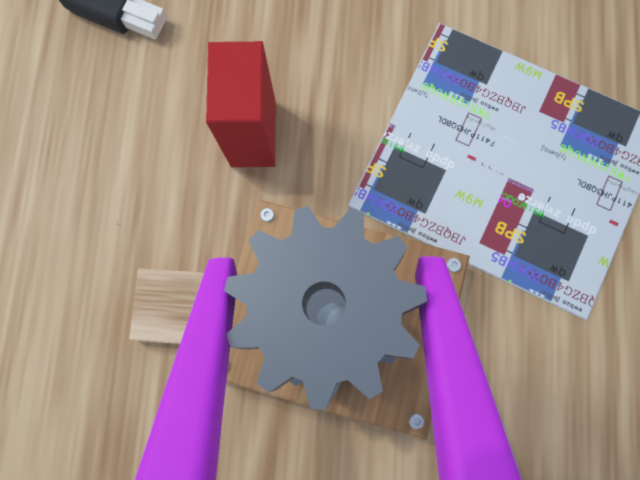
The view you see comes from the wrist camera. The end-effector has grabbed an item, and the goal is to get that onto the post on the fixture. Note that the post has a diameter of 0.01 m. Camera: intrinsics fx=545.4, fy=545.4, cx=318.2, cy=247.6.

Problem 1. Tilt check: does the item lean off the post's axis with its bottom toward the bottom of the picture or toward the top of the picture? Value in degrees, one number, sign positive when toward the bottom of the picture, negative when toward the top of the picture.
+3
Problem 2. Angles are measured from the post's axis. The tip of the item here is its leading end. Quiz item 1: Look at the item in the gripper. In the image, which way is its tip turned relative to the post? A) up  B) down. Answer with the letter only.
B
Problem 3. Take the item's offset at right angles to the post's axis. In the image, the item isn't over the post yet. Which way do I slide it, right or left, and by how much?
Right, 2 mm
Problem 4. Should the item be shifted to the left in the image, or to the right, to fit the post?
It should be shifted to the right.
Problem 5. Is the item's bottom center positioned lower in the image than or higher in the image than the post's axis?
higher
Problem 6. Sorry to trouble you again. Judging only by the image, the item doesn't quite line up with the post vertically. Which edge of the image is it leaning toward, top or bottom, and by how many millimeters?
Top, 3 mm
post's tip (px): [335, 321]
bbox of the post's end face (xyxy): [316, 302, 353, 340]
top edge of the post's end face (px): [335, 302]
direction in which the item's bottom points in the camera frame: [0.06, 0.21, 0.98]
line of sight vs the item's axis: 6°
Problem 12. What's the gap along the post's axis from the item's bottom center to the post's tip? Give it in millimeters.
Unclear from nearly end-on: probably 0 to 14 mm. A look from the side would settle it.
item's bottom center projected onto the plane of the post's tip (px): [326, 309]
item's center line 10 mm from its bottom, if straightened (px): [326, 306]
